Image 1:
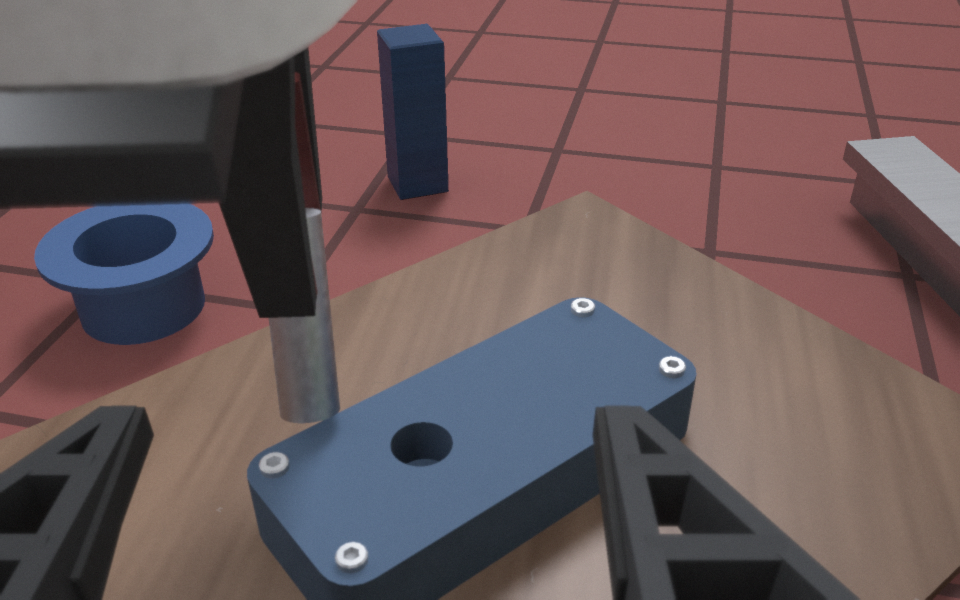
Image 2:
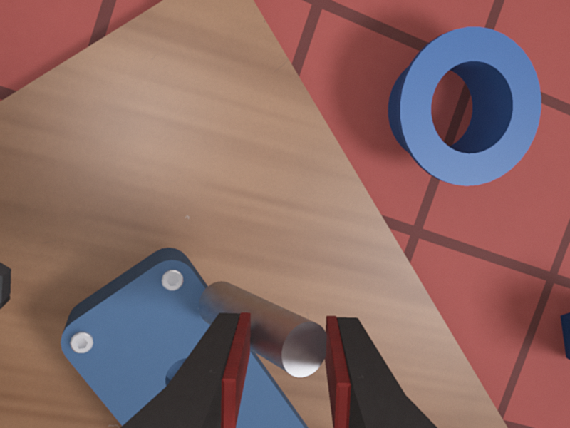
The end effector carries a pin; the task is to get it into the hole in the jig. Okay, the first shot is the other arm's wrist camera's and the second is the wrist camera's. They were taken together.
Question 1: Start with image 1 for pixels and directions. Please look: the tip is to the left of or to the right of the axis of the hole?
left
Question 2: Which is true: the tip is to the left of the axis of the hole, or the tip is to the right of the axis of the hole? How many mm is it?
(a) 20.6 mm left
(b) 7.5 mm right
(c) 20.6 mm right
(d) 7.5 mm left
a
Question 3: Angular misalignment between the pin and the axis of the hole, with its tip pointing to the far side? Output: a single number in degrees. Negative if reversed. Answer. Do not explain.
-19.4
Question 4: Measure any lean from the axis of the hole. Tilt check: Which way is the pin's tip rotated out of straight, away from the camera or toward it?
The tip is rotated 19.4° toward the camera.
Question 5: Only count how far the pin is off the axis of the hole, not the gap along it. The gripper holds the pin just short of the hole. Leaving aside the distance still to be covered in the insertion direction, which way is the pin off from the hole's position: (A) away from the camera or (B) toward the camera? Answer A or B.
A
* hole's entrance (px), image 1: (421, 443)
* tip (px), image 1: (310, 411)
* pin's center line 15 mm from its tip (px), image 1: (302, 338)
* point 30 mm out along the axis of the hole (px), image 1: (413, 319)
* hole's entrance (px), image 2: (188, 379)
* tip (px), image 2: (219, 303)
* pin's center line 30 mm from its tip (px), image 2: (281, 336)
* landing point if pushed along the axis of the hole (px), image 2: (217, 299)
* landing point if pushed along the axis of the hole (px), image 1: (312, 422)
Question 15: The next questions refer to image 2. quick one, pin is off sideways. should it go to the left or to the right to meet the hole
to the left
